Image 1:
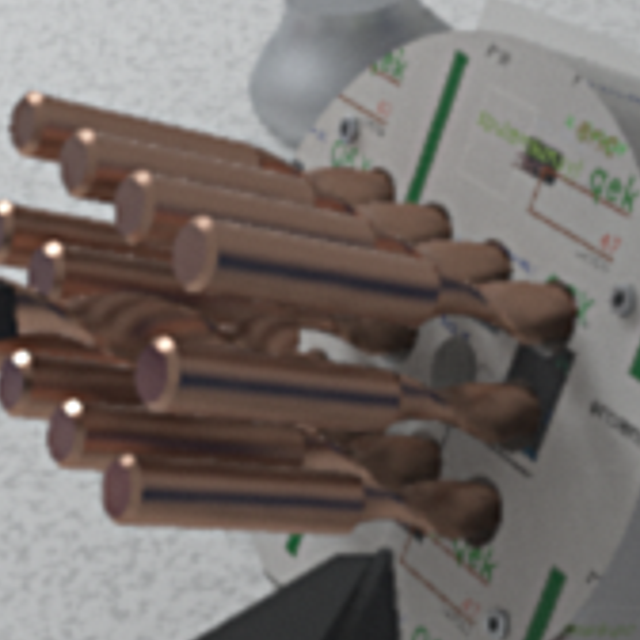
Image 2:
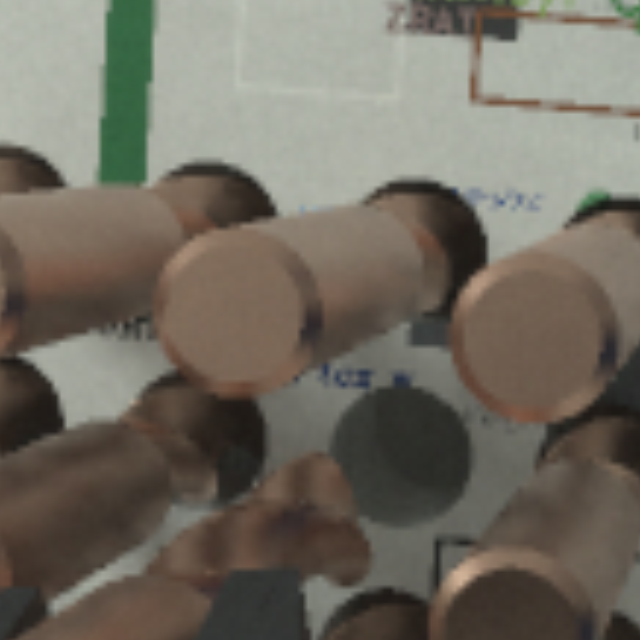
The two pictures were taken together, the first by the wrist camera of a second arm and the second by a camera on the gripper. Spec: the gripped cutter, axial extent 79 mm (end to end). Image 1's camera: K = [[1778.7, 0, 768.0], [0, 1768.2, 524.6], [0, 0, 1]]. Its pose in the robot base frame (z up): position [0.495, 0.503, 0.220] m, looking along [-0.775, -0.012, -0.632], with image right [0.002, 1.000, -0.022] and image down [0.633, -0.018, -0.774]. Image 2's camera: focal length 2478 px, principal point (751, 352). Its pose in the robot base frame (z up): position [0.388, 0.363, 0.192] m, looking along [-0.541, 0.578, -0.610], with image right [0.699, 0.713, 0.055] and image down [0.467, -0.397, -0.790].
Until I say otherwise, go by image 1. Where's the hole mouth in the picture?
(453, 371)
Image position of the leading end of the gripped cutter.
(290, 349)
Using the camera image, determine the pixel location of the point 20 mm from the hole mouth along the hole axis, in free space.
(346, 357)
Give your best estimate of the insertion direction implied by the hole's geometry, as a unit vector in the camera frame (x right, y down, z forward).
[0.64, 0.04, 0.76]
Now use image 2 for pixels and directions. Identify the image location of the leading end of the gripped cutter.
(327, 518)
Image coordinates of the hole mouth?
(401, 456)
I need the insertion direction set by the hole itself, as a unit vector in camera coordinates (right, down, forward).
[0.03, -0.10, 0.99]
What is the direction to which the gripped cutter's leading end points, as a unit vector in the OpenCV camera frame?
[0.03, -0.10, 0.99]
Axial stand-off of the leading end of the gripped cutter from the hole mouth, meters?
0.0297 m
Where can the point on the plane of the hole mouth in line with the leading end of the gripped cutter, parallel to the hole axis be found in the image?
(403, 456)
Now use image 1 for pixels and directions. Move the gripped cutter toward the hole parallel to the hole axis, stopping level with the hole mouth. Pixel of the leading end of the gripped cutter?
(454, 372)
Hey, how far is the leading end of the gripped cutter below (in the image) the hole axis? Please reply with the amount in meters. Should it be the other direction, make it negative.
0.0000
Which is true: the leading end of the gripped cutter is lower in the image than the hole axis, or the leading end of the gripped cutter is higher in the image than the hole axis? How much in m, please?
0.0000 m
